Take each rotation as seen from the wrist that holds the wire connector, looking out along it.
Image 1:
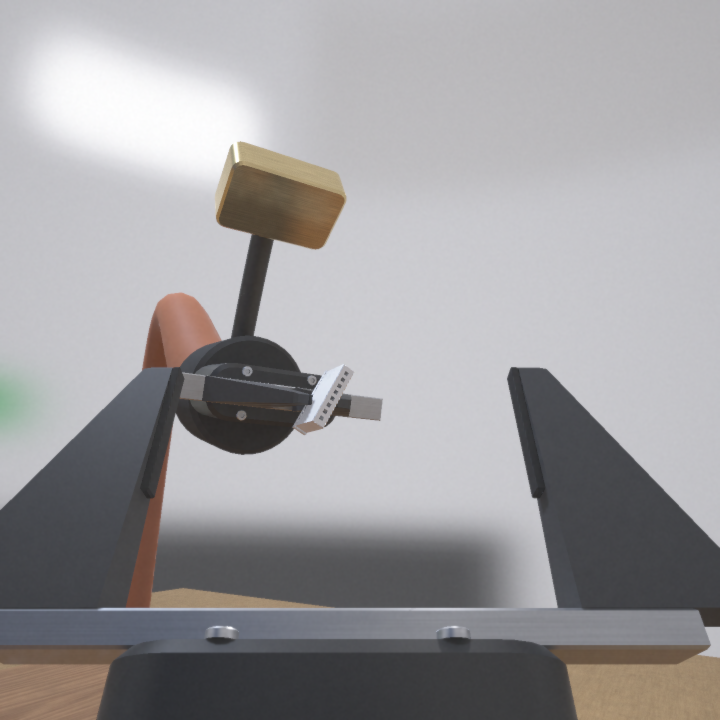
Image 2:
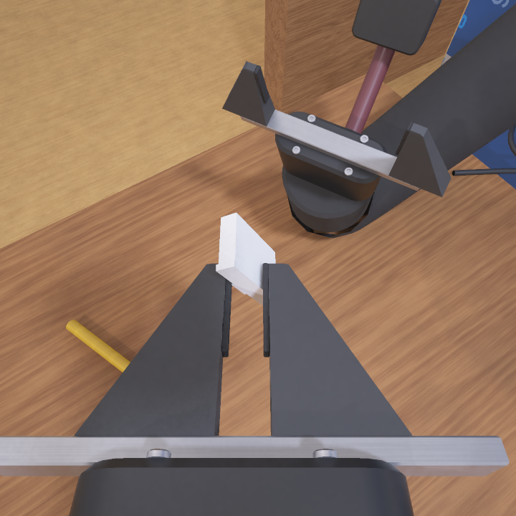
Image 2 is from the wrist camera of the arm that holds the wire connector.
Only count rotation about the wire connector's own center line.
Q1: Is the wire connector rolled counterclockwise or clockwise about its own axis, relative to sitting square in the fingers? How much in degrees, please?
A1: 28° counterclockwise
